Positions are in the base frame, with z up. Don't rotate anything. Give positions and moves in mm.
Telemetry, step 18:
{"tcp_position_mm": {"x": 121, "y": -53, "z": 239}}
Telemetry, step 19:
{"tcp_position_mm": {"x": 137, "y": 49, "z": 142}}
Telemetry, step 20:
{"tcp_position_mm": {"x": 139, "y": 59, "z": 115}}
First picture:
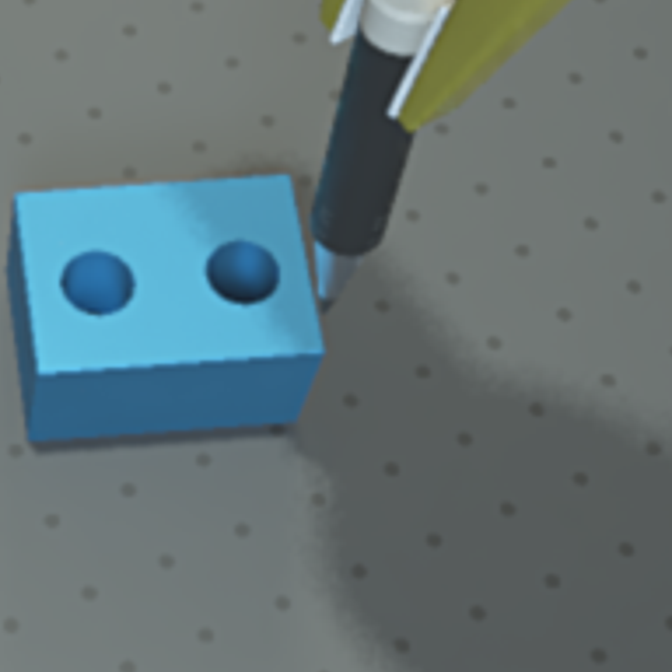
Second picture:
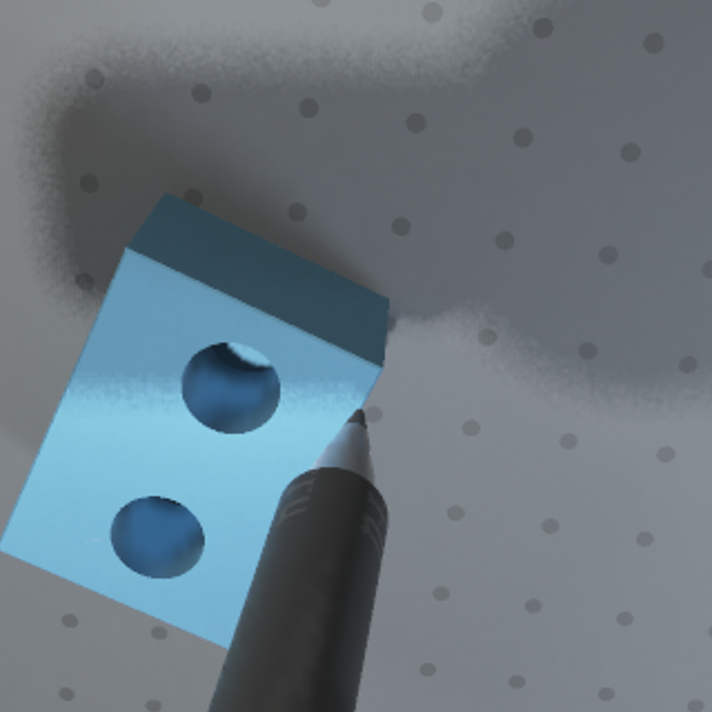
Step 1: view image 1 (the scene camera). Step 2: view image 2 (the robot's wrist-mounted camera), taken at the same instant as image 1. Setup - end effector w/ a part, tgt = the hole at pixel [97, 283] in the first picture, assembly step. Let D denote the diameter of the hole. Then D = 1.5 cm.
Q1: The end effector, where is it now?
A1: {"x": 139, "y": 59, "z": 115}
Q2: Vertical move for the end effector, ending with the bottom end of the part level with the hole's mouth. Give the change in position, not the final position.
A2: {"x": 0, "y": 0, "z": -13}
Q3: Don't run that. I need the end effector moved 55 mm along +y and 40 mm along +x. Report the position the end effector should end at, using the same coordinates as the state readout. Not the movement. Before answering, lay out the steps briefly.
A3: Now at {"x": 139, "y": 59, "z": 115}
Move by {"x": 40, "y": 55, "z": 0}
x: 139 + 40 = 179
y: 59 + 55 = 114
z: 115 + 0 = 115
=> {"x": 179, "y": 114, "z": 115}
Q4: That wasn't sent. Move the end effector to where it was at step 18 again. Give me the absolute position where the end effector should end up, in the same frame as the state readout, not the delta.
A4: {"x": 121, "y": -53, "z": 239}
